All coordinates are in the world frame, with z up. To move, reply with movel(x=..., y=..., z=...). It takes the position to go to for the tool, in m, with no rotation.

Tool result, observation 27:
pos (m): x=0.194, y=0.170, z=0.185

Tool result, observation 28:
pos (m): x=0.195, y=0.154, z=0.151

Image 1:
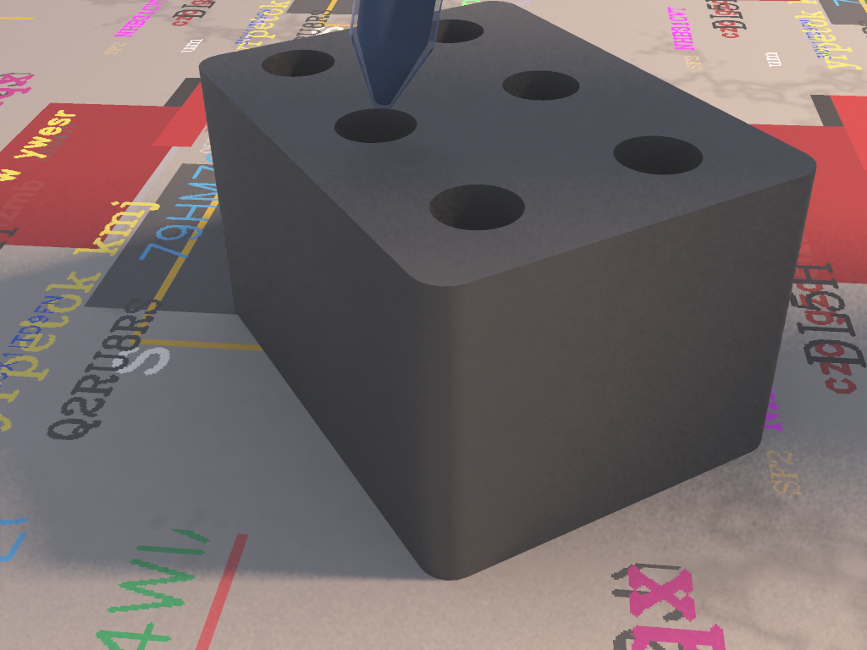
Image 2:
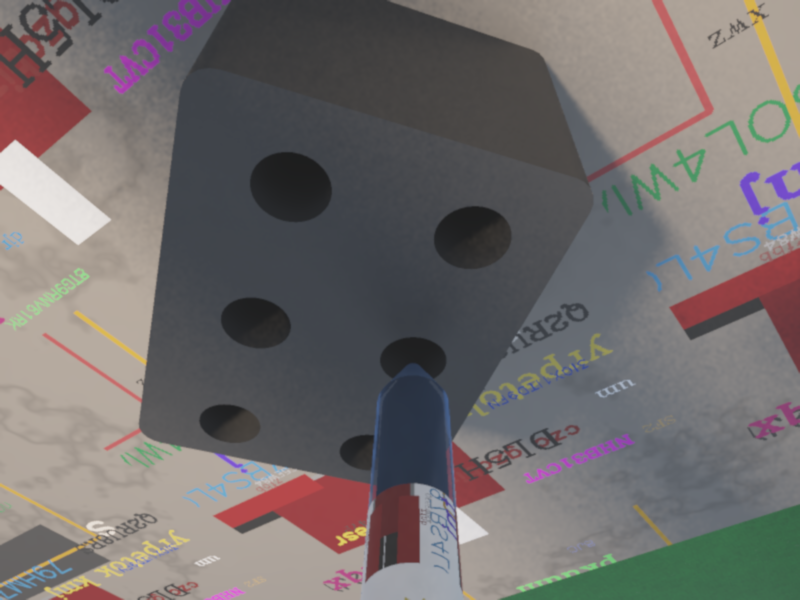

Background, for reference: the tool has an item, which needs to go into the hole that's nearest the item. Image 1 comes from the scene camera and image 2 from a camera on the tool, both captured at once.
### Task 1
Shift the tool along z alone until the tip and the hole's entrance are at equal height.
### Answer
movel(x=0.195, y=0.154, z=0.146)
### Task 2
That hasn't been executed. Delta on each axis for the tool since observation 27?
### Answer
x=0.001, y=-0.016, z=-0.034
